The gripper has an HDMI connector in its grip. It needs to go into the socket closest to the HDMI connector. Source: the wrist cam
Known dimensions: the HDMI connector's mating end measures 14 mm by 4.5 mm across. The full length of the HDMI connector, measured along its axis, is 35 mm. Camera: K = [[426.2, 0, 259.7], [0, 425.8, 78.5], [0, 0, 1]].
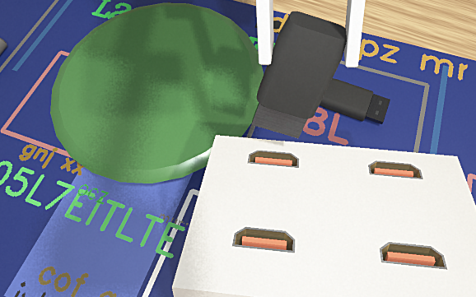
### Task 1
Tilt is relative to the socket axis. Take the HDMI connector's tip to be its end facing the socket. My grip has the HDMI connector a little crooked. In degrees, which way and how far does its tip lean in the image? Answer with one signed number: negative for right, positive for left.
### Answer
15°

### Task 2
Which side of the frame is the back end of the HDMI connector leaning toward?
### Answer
Right

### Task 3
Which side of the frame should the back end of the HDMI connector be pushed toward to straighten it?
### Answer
Left
